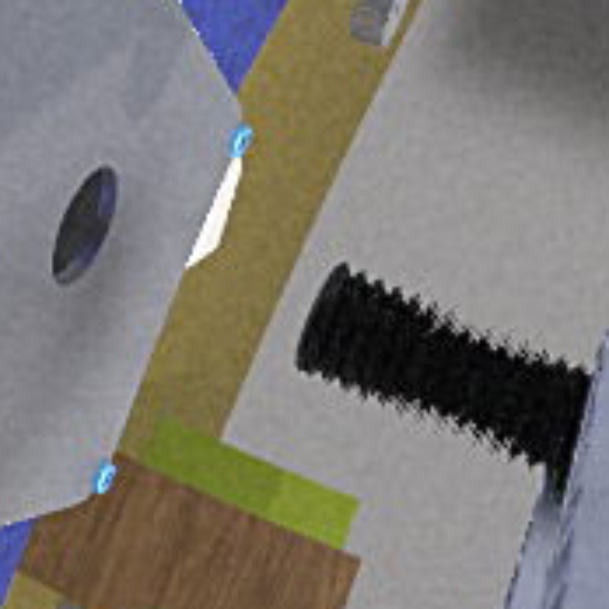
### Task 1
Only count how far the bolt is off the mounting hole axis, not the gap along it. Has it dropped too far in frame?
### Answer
No
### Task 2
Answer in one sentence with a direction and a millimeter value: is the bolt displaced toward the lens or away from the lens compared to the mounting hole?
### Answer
It is displaced 3 mm away from the lens.
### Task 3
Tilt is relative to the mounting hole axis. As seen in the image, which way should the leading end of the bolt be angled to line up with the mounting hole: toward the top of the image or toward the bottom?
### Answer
bottom
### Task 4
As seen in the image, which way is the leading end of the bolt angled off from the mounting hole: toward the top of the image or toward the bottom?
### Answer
top
